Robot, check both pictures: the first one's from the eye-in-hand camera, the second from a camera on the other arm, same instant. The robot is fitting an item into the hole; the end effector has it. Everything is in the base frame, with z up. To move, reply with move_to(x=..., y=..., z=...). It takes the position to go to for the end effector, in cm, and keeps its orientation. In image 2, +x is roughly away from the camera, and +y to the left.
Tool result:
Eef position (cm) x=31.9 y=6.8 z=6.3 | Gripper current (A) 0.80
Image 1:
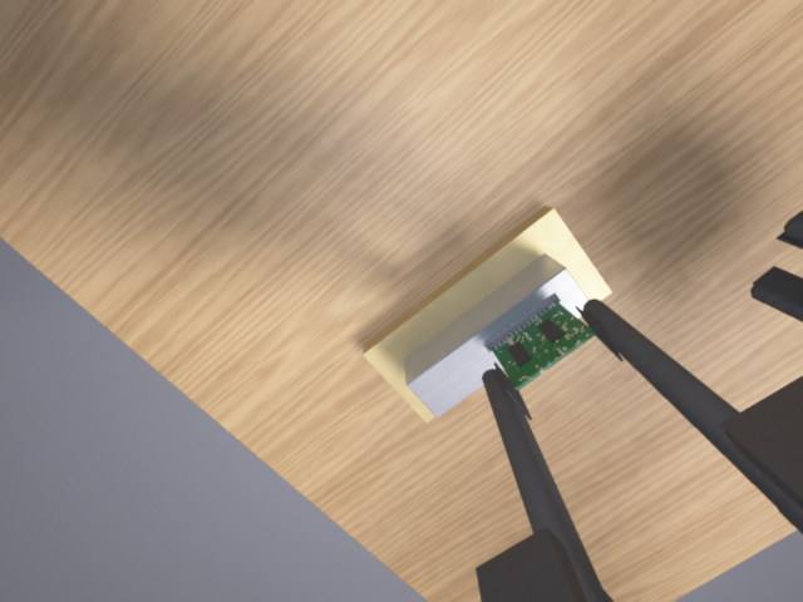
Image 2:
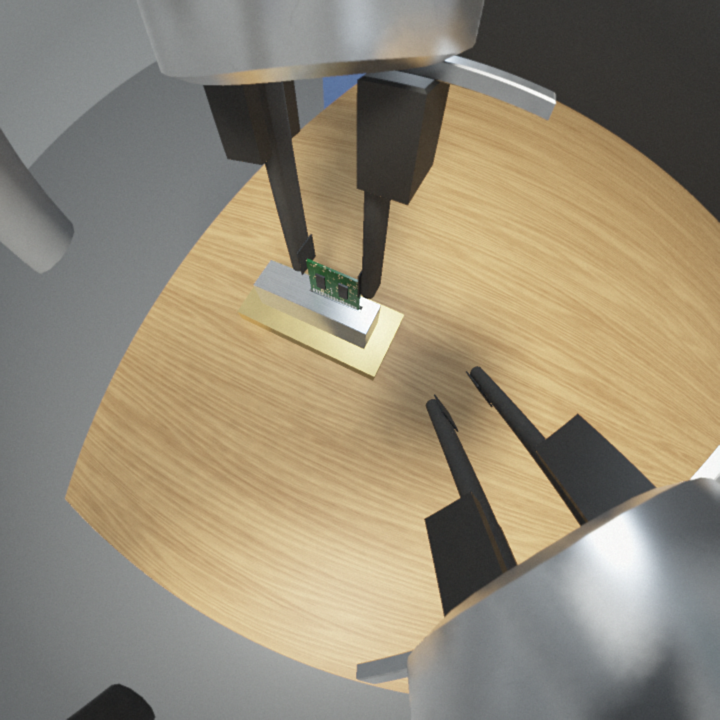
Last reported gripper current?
0.80 A

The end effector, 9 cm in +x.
move_to(x=40.9, y=6.8, z=6.3)
